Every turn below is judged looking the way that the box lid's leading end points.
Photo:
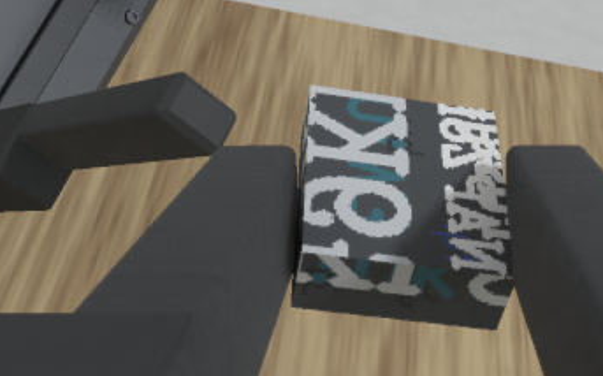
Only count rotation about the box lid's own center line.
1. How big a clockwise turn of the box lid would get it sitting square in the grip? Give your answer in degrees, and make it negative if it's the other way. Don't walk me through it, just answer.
-12

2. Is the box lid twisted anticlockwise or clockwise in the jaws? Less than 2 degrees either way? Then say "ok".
clockwise
